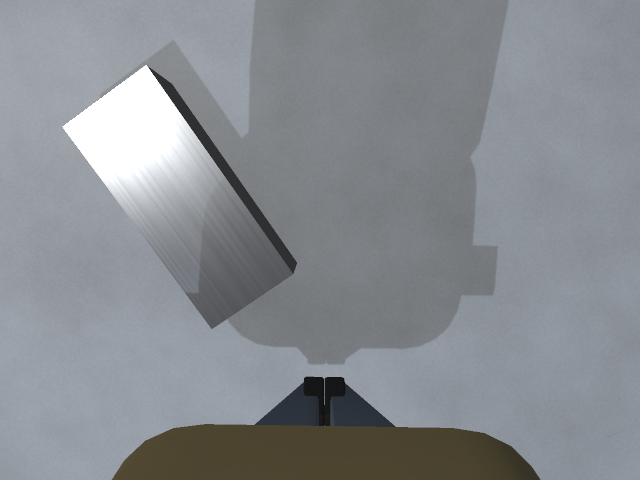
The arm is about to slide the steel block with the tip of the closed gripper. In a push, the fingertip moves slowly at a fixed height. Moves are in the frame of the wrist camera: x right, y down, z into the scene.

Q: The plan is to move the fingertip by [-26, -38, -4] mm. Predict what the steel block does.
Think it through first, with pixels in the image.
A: The push goes from [324, 386] to [248, 280].
In the image, it goes mostly up.
The center of mass is at [191, 201].
The push's line passes through the center of mass.
Pushing up, through the center of mass, slides it with almost no turn.
Answer: It slides along with almost no turn.

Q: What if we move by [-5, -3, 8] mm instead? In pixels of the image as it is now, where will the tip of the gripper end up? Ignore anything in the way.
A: [310, 369]
